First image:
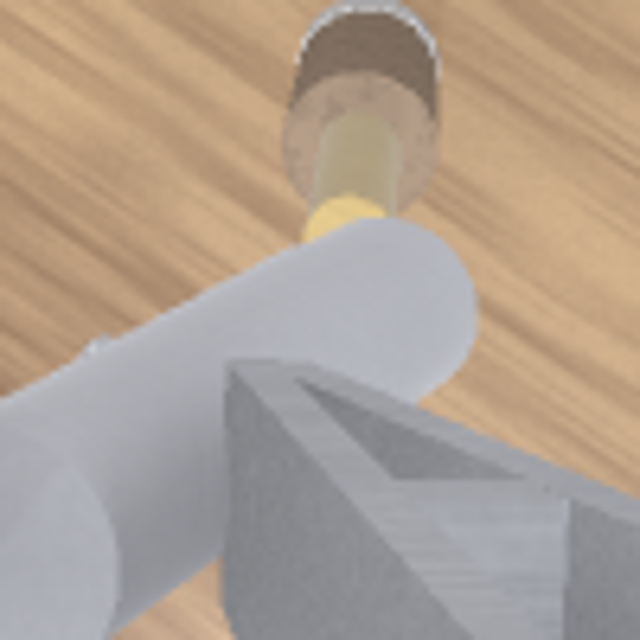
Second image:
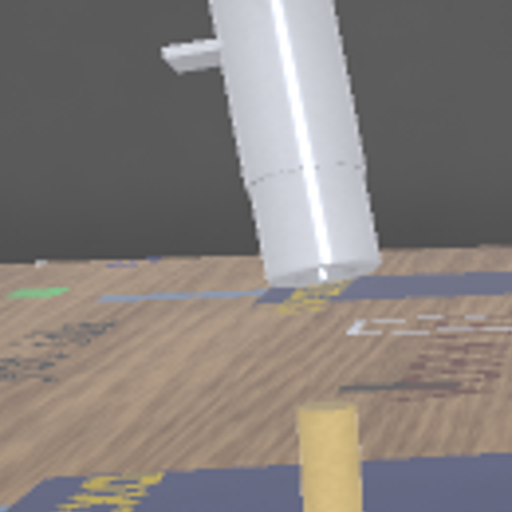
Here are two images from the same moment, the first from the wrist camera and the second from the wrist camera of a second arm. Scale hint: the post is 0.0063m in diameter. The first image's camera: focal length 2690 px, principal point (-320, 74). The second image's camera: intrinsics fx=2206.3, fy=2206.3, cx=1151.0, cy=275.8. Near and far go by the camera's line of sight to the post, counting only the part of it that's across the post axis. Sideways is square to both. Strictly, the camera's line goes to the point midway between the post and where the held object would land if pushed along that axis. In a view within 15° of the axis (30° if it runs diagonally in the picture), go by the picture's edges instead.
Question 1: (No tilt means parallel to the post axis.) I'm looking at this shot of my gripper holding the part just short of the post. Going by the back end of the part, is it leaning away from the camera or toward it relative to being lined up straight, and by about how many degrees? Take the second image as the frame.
Away from the camera, 17°
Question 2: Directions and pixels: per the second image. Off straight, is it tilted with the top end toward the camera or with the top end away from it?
Top away
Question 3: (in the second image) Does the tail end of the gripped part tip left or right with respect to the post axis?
Left
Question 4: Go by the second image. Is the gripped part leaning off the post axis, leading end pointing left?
No
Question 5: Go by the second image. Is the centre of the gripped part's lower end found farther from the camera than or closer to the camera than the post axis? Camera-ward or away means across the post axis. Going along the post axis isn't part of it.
Closer
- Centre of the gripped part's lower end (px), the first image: (388, 305)
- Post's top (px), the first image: (349, 239)
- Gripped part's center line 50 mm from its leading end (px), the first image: (48, 520)
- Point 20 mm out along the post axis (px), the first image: (341, 314)
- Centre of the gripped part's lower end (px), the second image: (325, 275)
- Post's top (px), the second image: (326, 406)
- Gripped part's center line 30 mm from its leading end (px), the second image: (273, 12)
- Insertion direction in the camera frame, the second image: [0.01, 0.99, 0.14]
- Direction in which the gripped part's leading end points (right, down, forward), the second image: [0.23, 0.97, -0.10]
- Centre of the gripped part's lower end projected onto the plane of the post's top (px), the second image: (333, 410)
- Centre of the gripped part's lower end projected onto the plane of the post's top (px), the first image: (390, 249)
